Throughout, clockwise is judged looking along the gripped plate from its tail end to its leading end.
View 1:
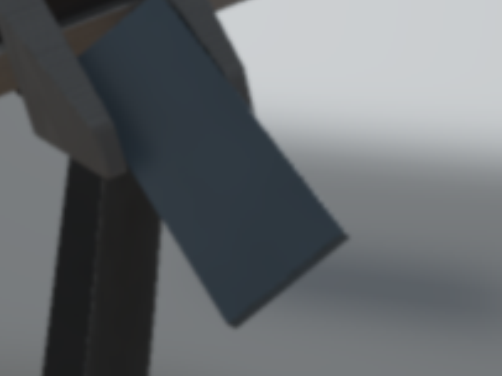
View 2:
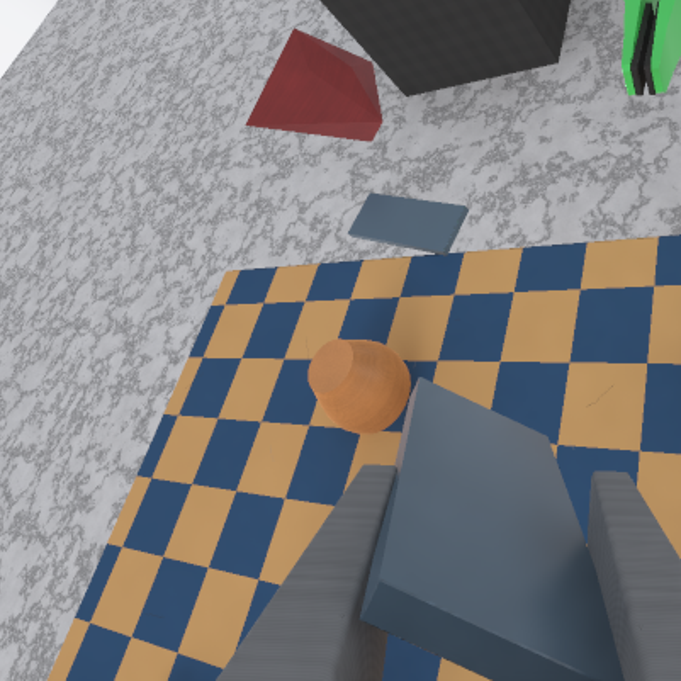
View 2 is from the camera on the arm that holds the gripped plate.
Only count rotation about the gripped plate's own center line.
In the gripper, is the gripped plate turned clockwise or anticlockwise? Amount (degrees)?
24 deg clockwise
